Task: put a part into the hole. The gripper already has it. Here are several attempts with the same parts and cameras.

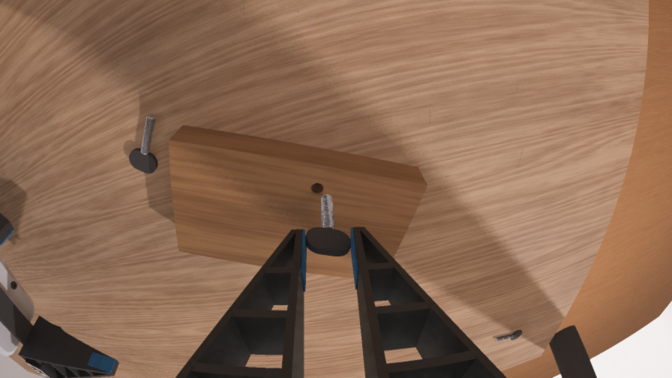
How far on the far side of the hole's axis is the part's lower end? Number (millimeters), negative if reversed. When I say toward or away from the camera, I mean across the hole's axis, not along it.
1.2
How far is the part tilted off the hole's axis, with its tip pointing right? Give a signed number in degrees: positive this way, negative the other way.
0
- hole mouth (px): (317, 188)

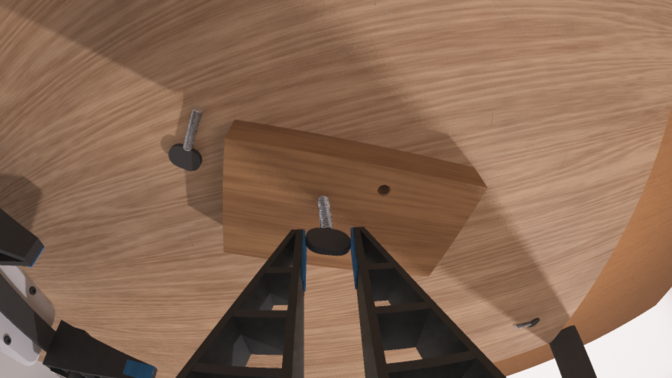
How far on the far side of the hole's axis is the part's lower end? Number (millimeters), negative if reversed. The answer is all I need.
0.4
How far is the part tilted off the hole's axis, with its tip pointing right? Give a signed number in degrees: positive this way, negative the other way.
-4
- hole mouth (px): (384, 190)

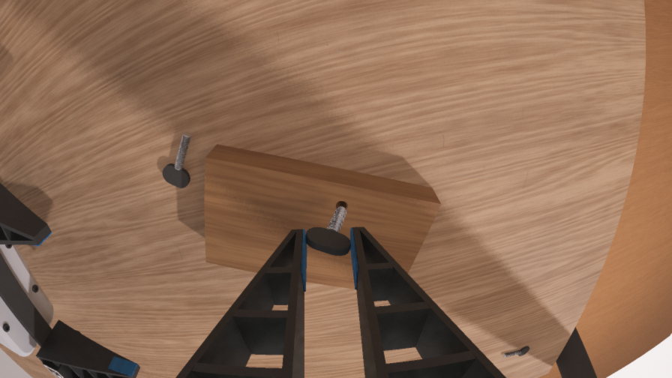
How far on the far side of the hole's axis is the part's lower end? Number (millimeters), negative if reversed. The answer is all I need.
-5.1
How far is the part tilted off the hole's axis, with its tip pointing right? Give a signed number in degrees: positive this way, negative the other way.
11
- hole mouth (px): (341, 206)

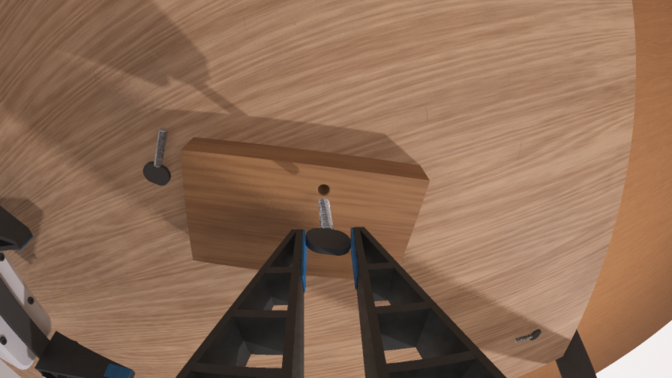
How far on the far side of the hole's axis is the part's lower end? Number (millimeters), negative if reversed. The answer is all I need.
0.2
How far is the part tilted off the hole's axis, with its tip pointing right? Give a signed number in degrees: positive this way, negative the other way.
-3
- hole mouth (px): (323, 189)

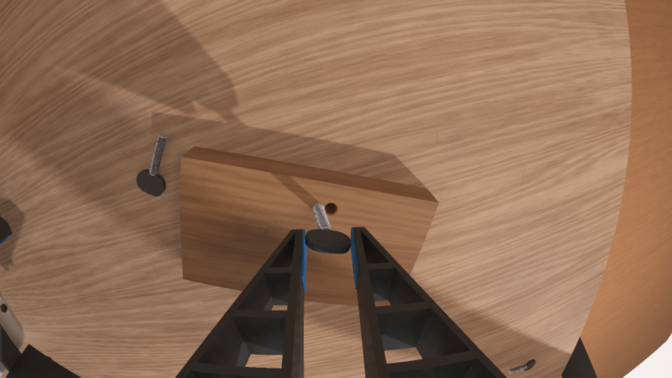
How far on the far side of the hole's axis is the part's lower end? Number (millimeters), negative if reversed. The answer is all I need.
-0.9
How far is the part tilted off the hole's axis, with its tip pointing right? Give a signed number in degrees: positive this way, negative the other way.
-7
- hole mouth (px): (330, 208)
